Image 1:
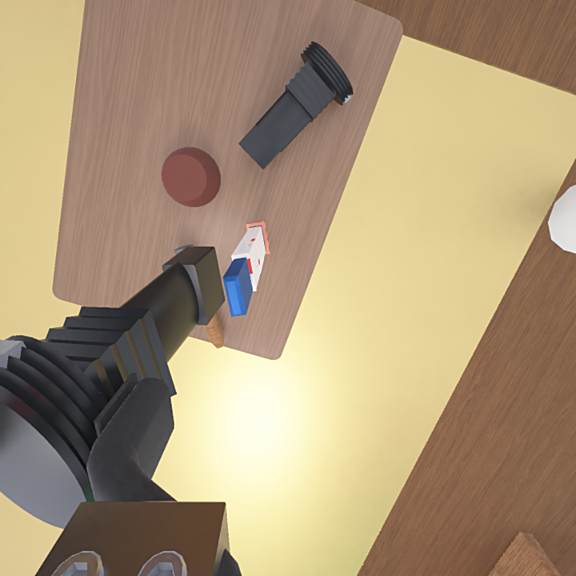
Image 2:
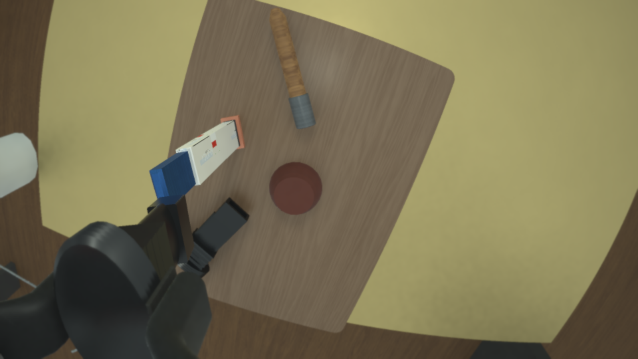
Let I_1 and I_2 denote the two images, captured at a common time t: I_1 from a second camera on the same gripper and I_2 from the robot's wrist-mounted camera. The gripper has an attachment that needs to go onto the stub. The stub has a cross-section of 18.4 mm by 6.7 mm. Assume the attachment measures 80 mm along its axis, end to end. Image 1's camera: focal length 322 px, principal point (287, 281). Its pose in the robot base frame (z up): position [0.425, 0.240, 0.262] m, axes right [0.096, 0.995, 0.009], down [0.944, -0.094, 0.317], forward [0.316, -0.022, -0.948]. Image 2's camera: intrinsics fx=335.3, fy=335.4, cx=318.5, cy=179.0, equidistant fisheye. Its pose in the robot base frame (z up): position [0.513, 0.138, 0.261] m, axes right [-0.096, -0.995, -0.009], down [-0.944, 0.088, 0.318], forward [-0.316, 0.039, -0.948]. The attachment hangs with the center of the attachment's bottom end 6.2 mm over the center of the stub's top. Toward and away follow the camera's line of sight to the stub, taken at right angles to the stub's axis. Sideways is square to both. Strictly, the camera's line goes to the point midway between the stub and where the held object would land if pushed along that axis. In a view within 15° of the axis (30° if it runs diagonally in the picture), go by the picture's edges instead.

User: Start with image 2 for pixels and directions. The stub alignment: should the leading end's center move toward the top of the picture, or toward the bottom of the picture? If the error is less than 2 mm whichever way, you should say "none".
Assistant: Up
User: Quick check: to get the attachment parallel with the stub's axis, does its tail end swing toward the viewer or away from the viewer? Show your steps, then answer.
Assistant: If it were straight, the attachment would be seen about 36° from end-on
It's seen about 21° from end-on
Its tail end leans 36 - 21 = 15° toward the viewer, so its leading end points away from the viewer
Final answer: Away
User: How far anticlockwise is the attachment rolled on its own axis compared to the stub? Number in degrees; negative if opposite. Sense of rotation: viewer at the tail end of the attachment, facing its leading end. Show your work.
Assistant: Across its leading end, its midline runs from (171, 195) to (181, 248)
Matched to the stub, that would run from (169, 195) to (183, 248)
So it's rolled about 4° clockwise
Final answer: -4
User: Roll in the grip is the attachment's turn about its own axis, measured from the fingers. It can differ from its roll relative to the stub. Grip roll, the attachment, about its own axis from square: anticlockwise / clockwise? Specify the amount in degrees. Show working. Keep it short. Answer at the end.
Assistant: Across its leading end, its midline runs from (171, 195) to (181, 248)
Square in the fingers, that would run from (173, 195) to (179, 248)
So it's rolled about 5° anticlockwise
Final answer: 5 degrees anticlockwise
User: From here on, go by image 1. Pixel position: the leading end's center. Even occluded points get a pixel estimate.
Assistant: (206, 274)
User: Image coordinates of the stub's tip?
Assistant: (234, 298)
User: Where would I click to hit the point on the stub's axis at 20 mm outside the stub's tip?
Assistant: (225, 317)
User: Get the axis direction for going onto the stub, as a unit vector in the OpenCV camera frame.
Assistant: [-0.01, -0.32, 0.95]
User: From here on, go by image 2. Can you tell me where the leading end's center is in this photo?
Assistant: (176, 222)
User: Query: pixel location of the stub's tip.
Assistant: (159, 190)
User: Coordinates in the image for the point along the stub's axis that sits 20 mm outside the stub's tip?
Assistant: (137, 208)
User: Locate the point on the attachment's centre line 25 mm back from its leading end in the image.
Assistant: (162, 242)
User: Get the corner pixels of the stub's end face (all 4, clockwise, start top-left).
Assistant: (151, 174), (157, 173), (166, 205), (160, 206)
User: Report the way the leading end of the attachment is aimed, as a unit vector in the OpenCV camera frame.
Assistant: [-0.19, -0.17, 0.97]
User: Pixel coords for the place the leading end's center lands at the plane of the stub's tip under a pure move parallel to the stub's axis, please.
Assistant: (181, 216)
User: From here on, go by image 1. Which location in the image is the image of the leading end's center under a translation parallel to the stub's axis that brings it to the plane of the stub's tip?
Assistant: (209, 270)
